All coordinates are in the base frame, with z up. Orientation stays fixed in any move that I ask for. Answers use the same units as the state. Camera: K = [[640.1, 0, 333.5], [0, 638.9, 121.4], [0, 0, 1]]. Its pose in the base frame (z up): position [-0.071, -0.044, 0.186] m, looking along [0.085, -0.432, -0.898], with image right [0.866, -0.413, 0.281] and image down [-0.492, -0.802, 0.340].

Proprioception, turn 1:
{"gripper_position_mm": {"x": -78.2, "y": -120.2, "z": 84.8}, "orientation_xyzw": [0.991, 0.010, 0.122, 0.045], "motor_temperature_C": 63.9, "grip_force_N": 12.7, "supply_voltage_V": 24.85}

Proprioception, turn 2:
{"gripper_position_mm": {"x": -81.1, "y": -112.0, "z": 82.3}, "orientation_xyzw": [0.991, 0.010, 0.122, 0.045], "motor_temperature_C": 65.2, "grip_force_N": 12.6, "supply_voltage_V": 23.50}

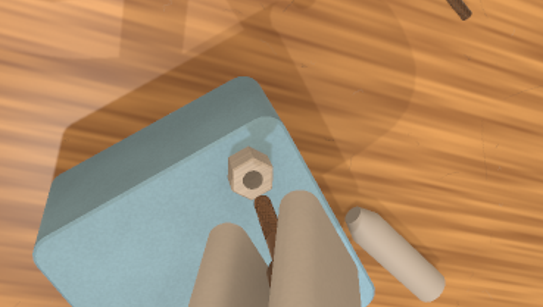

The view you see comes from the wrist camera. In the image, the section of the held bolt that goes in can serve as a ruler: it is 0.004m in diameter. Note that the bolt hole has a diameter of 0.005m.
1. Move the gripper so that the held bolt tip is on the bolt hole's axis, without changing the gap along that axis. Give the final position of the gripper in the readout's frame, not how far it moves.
{"x": -81.2, "y": -112.0, "z": 82.3}
